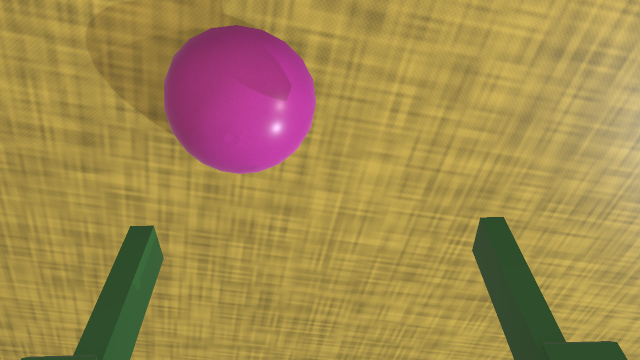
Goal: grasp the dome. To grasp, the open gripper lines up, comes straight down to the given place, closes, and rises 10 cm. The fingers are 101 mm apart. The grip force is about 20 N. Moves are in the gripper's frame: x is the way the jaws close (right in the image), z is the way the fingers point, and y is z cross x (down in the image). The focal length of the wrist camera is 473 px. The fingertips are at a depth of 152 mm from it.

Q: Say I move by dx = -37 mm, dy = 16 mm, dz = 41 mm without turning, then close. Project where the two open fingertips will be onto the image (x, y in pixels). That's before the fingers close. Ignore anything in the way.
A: (103, 198) and (349, 192)

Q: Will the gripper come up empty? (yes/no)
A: yes

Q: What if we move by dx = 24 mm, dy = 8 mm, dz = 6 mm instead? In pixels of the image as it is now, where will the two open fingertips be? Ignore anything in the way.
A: (239, 242) and (534, 235)

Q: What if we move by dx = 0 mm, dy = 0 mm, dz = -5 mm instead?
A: (156, 249) and (478, 241)

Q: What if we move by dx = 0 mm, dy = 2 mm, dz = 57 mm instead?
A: (195, 147) and (435, 142)

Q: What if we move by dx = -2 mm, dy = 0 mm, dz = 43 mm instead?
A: (182, 161) and (438, 155)

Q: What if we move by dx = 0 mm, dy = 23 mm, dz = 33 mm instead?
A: (192, 222) and (441, 216)

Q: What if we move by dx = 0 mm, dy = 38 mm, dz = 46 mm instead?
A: (204, 228) and (430, 222)

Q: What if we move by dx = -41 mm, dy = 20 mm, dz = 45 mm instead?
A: (99, 199) and (339, 193)
